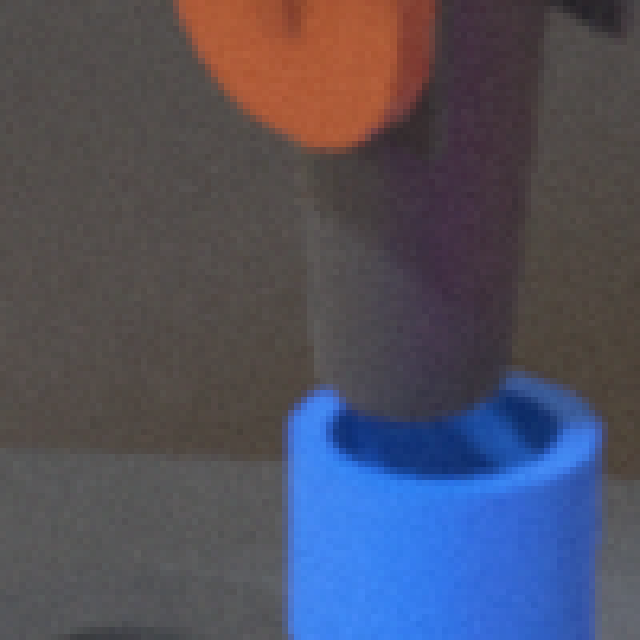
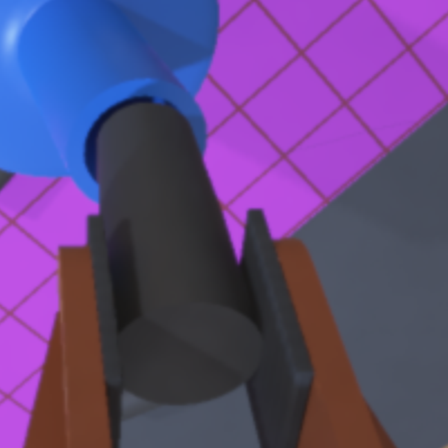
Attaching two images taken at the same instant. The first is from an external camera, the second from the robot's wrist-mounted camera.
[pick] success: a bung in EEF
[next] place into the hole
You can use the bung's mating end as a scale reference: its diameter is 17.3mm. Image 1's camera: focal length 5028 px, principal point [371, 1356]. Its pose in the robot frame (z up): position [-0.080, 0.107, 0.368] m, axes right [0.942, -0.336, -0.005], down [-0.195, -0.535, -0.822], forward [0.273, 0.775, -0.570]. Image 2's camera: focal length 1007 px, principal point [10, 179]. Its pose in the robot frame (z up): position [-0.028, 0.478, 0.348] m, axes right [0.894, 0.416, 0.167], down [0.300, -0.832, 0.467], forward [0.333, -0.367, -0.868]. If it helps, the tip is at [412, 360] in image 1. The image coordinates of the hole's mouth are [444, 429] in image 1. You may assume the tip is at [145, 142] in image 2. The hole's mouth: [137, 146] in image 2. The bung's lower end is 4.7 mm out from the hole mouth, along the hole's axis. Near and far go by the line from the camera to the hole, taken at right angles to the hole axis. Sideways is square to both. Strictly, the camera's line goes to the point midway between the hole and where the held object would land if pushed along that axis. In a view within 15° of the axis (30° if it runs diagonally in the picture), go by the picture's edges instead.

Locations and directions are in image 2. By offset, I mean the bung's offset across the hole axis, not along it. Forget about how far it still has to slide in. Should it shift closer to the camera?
No
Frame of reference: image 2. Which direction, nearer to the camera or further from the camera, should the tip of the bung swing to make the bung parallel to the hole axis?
Further
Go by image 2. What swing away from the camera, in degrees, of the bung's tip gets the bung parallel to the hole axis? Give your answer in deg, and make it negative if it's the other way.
4
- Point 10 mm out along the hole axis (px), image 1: [444, 303]
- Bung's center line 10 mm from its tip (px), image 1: [414, 249]
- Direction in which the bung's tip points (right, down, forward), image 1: [-0.01, 0.66, 0.75]
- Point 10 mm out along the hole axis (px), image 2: [156, 176]
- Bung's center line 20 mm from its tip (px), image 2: [161, 229]
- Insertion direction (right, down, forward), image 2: [-0.17, -0.47, 0.87]
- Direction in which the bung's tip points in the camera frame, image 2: [-0.01, -0.63, 0.78]
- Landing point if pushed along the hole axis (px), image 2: [136, 129]
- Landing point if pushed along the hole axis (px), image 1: [412, 418]
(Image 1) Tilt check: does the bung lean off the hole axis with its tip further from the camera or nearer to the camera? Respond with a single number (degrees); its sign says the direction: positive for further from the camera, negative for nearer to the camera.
14
